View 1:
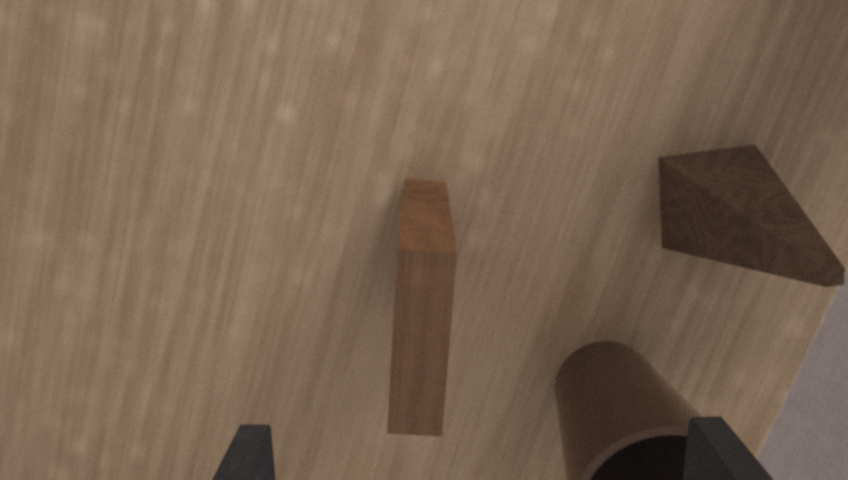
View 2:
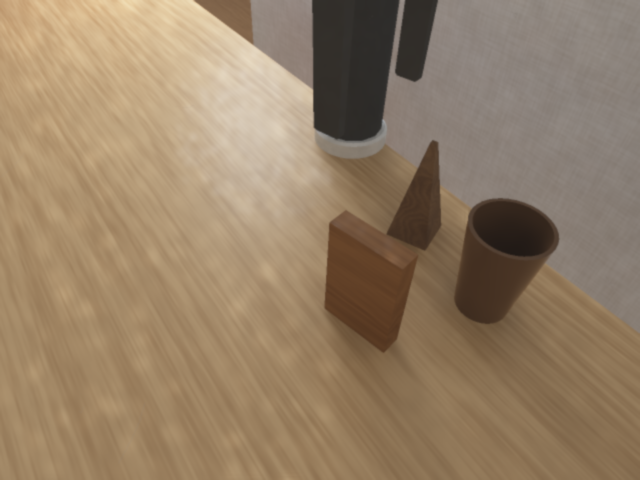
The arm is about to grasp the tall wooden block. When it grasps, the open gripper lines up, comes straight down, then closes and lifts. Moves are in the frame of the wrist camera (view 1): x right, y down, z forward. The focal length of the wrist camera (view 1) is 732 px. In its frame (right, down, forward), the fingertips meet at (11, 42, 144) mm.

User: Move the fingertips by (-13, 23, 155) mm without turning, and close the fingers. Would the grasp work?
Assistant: No.
